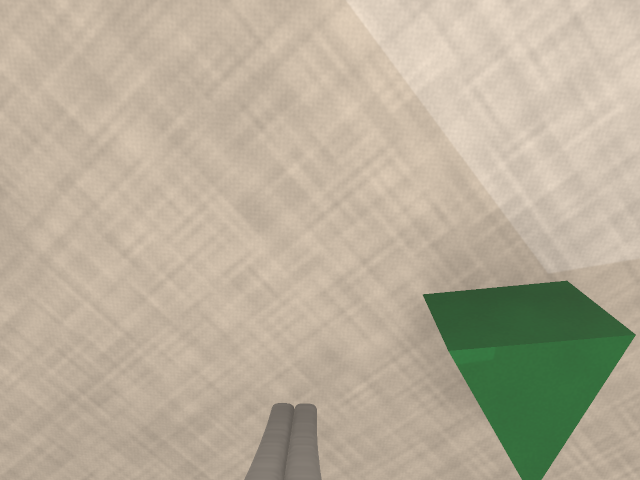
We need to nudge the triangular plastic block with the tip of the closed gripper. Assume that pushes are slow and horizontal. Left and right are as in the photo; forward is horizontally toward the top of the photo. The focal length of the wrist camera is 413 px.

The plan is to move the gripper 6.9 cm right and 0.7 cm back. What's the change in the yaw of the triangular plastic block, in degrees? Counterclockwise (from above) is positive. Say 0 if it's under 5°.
28

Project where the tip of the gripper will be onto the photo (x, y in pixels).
[528, 435]

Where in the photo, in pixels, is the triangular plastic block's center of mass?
[512, 362]
